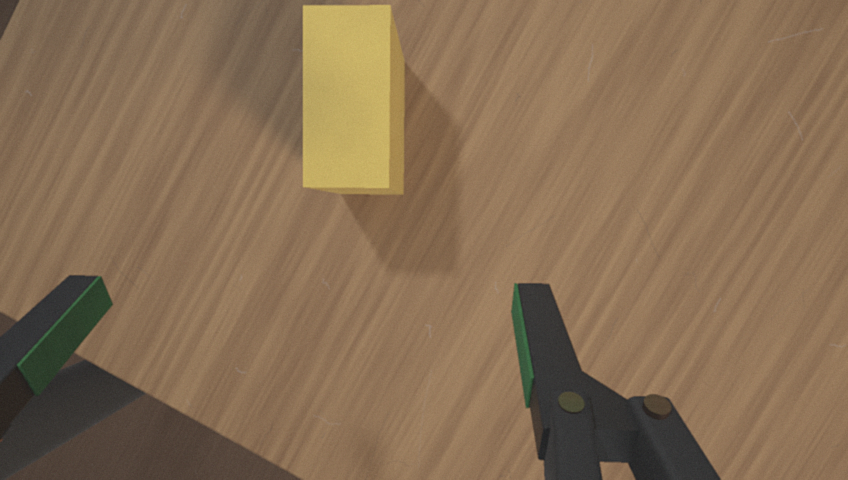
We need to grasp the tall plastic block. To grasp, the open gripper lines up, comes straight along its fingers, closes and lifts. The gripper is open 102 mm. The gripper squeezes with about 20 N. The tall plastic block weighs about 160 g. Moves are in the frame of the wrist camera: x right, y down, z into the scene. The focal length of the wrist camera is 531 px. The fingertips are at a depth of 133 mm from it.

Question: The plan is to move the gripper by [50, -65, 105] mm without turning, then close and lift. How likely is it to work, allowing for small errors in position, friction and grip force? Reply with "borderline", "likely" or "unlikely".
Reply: unlikely

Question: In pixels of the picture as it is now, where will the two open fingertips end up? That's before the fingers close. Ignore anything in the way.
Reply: [356, 124] and [585, 126]

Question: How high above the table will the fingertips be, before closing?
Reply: 40 mm
